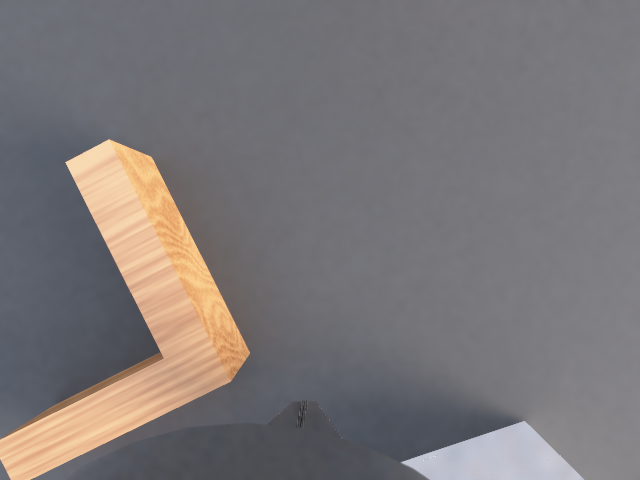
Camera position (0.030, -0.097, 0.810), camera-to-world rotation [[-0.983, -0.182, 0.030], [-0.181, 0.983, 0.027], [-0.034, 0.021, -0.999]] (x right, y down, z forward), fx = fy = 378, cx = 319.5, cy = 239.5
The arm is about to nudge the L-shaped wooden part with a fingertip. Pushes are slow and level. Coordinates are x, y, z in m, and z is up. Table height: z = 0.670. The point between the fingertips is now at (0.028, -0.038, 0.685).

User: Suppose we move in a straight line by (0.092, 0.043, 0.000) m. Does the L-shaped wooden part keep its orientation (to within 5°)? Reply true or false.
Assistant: true

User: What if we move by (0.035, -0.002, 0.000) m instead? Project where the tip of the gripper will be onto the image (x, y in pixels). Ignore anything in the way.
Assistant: (204, 380)
